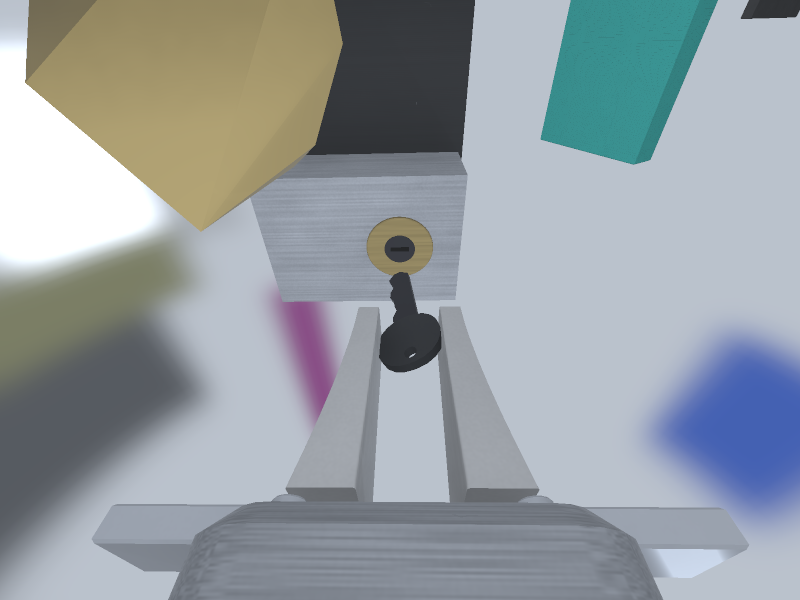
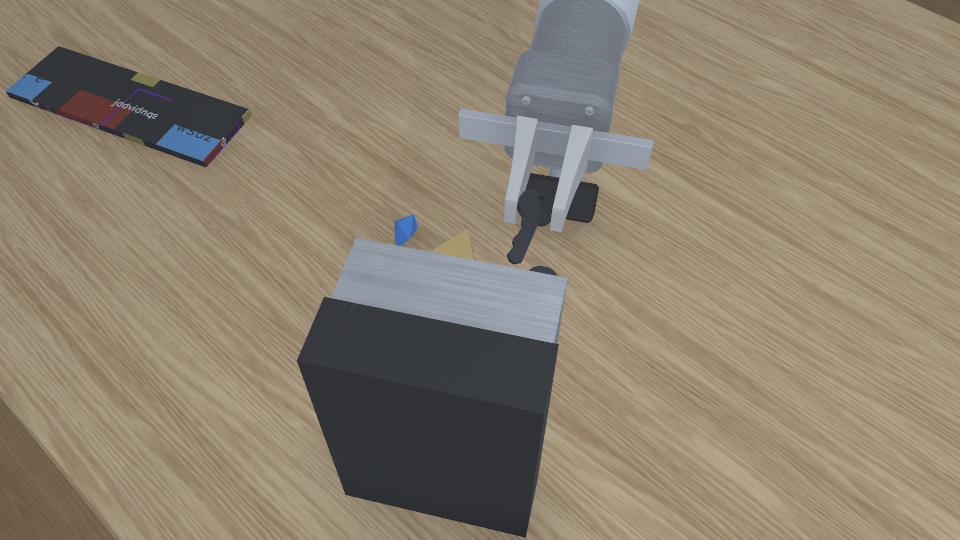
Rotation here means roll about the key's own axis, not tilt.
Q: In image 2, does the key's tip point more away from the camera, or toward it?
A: toward
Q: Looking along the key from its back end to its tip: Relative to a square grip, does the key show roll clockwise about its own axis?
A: no
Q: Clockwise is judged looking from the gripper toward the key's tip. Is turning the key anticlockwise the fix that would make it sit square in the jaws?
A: no
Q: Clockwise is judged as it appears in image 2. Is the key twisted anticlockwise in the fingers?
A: no
